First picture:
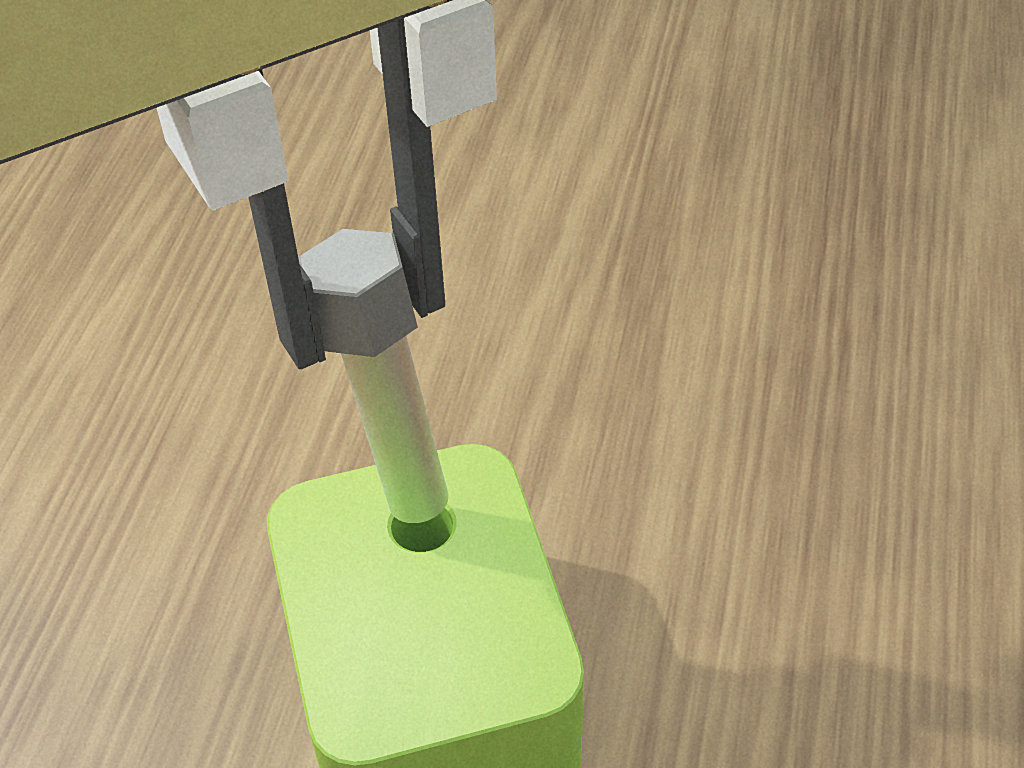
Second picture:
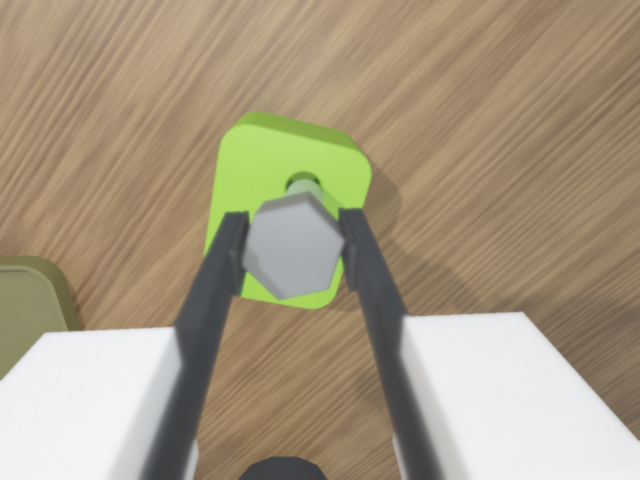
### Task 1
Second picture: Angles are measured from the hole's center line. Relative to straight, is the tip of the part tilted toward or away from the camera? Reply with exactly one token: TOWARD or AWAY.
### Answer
AWAY

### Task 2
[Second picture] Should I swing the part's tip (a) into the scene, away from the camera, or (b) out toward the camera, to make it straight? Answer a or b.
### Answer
b

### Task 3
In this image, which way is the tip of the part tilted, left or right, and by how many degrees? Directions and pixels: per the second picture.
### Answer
Right, 3 degrees

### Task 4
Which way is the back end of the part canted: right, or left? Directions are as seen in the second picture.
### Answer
It's canted left.

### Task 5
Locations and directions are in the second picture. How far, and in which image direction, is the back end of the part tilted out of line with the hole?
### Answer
3° to the left
